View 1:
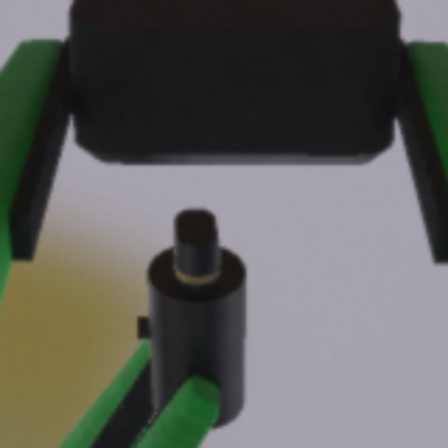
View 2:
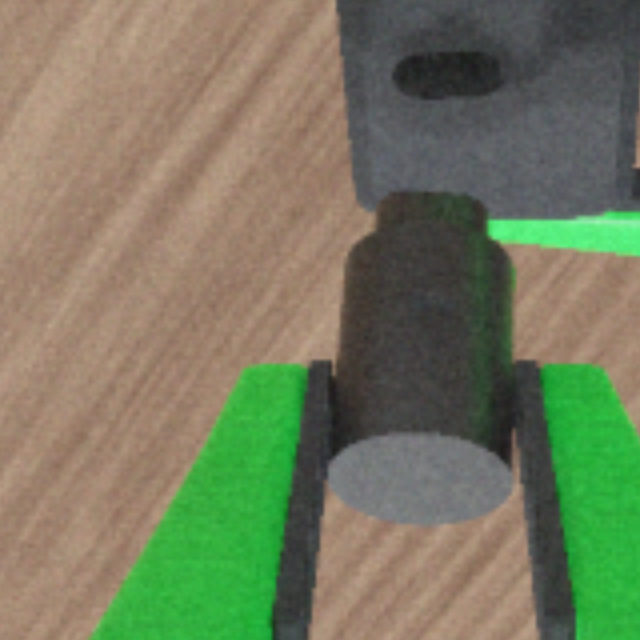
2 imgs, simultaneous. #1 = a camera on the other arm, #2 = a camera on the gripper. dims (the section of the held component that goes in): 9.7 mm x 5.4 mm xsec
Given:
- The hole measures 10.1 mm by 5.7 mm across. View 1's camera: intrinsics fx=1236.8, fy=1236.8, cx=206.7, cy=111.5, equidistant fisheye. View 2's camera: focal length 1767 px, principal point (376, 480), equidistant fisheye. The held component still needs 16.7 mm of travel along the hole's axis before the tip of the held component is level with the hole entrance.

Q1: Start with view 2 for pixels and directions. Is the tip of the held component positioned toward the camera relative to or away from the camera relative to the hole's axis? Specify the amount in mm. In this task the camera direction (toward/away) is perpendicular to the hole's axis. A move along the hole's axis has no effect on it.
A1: 0.1 mm away
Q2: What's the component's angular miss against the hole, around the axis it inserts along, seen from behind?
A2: 5 degrees clockwise
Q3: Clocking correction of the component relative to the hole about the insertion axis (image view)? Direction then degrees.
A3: CCW 5 deg
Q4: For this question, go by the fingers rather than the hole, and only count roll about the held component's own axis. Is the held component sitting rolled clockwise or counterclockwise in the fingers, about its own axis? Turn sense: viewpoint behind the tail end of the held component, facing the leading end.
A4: clockwise
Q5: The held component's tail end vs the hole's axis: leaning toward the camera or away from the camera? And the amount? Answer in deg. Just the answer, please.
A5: 0°
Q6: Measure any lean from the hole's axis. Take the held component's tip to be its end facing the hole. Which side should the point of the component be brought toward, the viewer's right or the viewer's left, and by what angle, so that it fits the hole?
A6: The viewer's left, 2°
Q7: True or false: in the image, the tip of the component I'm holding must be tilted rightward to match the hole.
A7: False
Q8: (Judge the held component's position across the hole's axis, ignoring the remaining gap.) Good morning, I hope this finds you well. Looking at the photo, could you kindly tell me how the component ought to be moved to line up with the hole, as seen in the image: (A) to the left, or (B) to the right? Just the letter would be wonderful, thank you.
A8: B
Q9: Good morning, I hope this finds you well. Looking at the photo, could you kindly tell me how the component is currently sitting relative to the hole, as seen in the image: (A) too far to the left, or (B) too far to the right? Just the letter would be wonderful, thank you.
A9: A
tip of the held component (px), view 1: (196, 226)
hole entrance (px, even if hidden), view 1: (194, 106)
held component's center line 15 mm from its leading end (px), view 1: (197, 325)
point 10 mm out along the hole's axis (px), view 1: (195, 183)
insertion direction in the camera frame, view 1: [0.00, -0.92, -0.39]
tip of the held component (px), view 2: (432, 212)
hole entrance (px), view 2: (448, 76)
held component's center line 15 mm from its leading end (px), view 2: (426, 353)
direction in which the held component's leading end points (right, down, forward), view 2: [0.05, -0.83, 0.55]
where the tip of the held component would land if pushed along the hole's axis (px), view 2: (431, 76)
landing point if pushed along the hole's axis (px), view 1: (195, 101)
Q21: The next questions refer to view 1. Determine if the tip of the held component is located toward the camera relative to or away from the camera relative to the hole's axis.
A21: away
